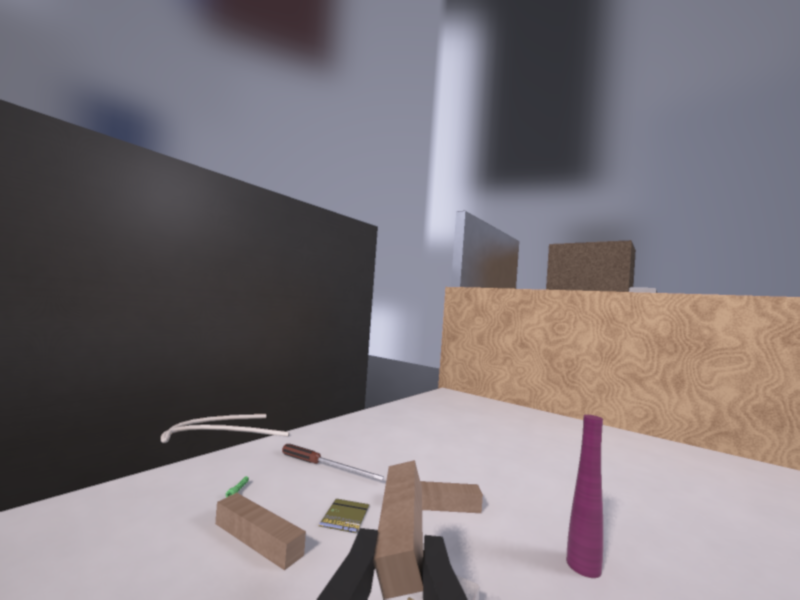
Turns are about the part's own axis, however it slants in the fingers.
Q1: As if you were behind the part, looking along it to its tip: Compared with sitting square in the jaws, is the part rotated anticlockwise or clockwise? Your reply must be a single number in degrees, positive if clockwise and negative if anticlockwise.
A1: -19

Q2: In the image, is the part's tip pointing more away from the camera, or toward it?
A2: away

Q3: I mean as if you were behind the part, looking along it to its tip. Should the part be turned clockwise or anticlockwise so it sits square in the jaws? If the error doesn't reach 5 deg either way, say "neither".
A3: clockwise
